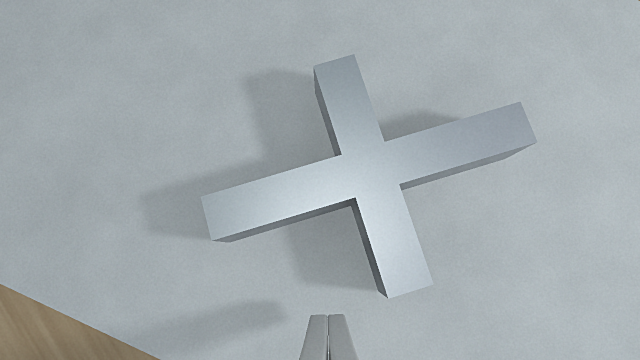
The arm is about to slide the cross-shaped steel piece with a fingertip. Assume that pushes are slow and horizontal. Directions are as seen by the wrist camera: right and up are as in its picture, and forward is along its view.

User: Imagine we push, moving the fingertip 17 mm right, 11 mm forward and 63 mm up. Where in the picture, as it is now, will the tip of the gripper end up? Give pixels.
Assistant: (366, 167)

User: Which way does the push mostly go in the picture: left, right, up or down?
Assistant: up

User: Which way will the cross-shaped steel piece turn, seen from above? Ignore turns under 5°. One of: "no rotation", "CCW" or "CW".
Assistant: no rotation

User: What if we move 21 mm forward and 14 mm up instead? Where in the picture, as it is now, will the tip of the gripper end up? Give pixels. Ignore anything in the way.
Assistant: (326, 276)

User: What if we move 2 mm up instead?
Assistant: (328, 319)

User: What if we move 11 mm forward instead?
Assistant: (327, 315)

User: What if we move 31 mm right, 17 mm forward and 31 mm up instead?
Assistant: (396, 240)
